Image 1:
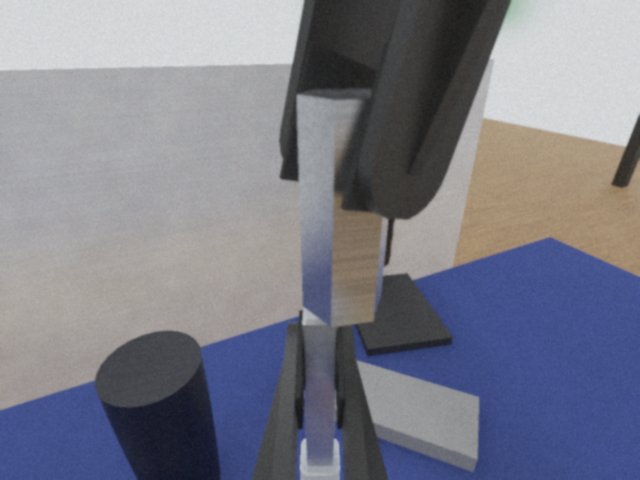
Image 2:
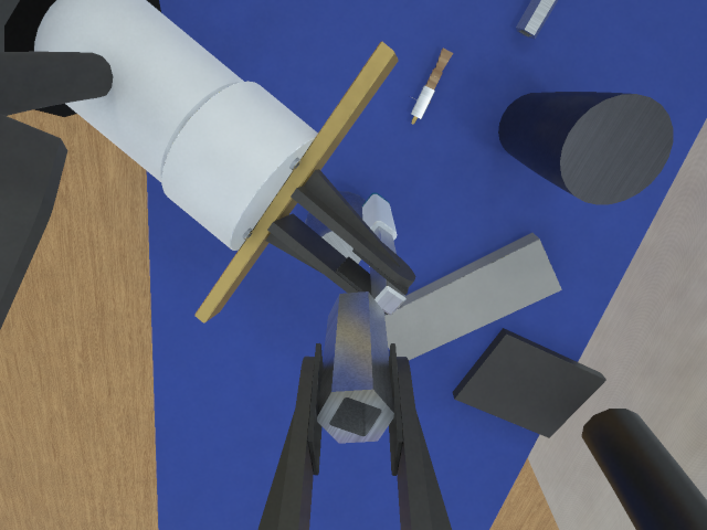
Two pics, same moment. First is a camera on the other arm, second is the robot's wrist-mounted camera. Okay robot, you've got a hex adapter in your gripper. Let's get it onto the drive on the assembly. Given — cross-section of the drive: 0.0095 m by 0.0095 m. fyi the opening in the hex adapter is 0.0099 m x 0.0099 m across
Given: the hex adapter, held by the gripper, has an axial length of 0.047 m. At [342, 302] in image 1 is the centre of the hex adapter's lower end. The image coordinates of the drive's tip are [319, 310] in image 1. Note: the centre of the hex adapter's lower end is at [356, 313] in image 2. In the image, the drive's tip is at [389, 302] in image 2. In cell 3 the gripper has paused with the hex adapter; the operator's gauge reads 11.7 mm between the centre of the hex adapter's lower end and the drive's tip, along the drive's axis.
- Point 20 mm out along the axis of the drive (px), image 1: [319, 248]
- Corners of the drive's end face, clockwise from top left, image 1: [306, 301], [333, 301], [334, 319], [305, 319]
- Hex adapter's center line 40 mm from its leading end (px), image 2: [355, 397]
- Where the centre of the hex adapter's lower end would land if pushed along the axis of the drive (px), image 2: [356, 296]
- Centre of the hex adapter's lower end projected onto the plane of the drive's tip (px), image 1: [341, 339]

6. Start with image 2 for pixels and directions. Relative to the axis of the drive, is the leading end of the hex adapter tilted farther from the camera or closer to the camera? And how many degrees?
0°

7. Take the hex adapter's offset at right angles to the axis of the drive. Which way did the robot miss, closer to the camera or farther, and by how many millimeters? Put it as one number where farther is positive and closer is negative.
-3.4 mm

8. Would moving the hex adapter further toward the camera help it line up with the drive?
No

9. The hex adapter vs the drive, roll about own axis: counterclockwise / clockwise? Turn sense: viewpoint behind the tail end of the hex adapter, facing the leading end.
Counterclockwise
